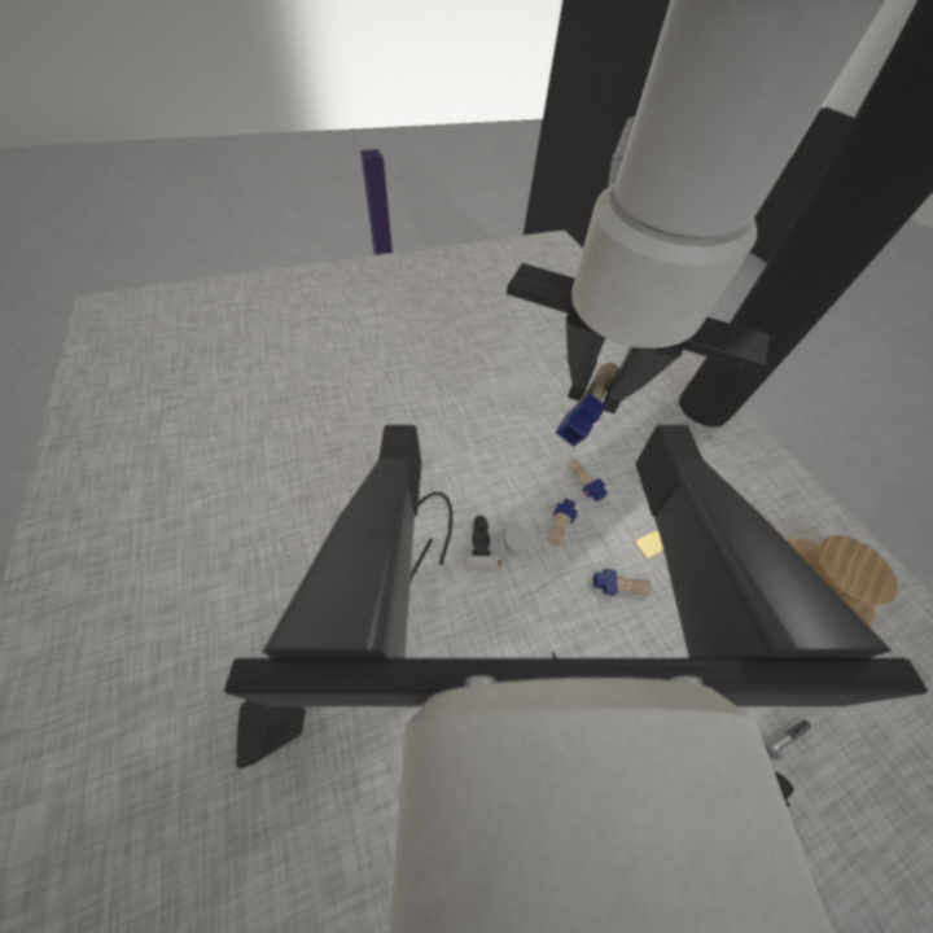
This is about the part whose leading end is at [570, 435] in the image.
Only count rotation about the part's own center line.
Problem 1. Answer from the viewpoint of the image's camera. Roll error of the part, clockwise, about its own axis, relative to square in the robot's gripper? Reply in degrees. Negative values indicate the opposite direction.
+19.8
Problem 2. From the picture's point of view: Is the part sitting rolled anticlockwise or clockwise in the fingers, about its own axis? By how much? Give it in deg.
19.8 degrees clockwise
